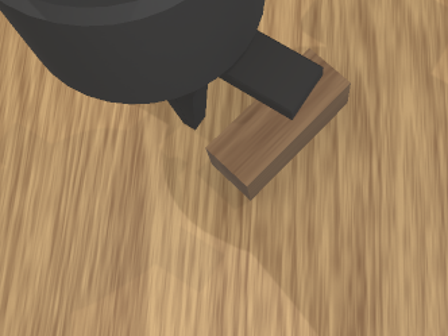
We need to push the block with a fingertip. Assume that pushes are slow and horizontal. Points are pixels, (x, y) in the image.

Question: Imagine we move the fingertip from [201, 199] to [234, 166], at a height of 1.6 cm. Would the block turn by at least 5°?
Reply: No
